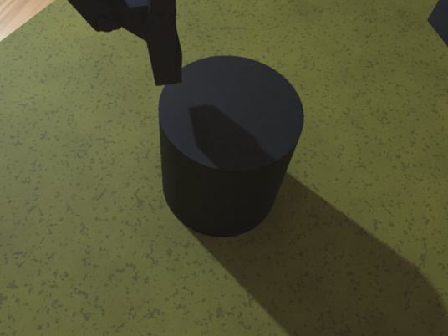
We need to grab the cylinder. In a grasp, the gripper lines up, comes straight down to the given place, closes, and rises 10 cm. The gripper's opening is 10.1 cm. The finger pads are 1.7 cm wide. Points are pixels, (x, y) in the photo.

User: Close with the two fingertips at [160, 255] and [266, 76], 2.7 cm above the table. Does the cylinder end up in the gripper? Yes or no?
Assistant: Yes
